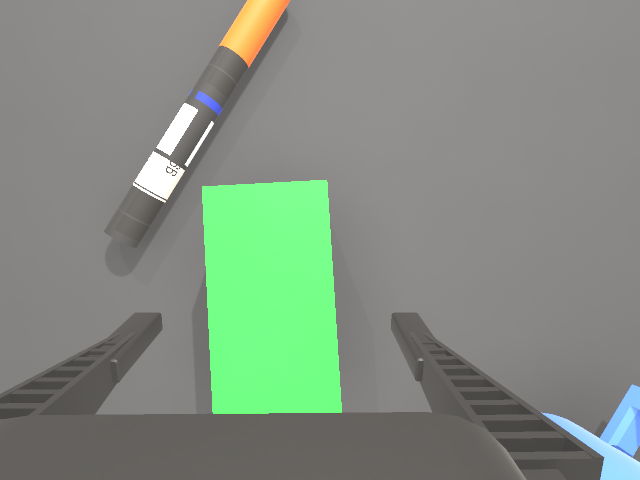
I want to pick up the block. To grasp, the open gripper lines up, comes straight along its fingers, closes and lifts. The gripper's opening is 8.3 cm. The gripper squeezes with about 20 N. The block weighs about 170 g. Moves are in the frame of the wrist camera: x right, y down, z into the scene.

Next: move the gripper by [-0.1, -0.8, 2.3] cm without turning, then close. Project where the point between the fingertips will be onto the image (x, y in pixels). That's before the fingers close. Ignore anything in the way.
[280, 291]

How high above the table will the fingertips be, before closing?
2.5 cm

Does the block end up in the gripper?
Yes.

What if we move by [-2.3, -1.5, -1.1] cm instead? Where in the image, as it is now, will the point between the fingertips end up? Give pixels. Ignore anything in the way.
[206, 282]
